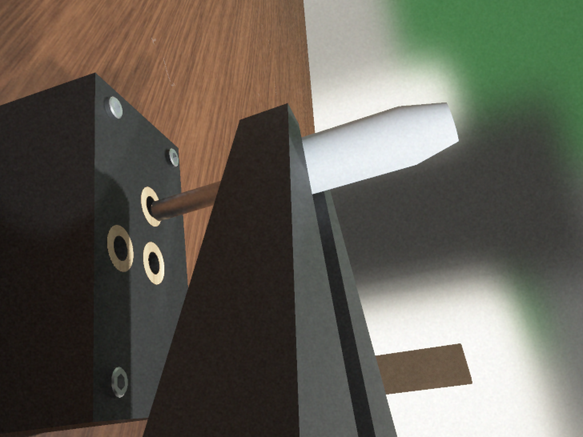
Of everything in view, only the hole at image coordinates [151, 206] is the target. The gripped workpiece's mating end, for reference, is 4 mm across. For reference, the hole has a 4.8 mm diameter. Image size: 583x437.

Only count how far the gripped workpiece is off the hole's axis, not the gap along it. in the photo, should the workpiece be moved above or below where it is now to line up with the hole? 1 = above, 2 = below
1
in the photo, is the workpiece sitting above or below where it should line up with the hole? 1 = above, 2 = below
2
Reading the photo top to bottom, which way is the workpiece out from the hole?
Toward the bottom
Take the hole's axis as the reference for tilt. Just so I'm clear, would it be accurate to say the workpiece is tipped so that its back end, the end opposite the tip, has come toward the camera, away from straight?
Yes
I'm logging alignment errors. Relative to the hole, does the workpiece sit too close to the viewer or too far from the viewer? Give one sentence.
It sits too close to the viewer.
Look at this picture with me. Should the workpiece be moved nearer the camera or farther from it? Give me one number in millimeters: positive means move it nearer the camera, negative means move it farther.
-10.3 mm
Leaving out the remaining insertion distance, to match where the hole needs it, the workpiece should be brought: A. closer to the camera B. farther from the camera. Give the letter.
B
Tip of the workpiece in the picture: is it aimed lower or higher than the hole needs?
lower
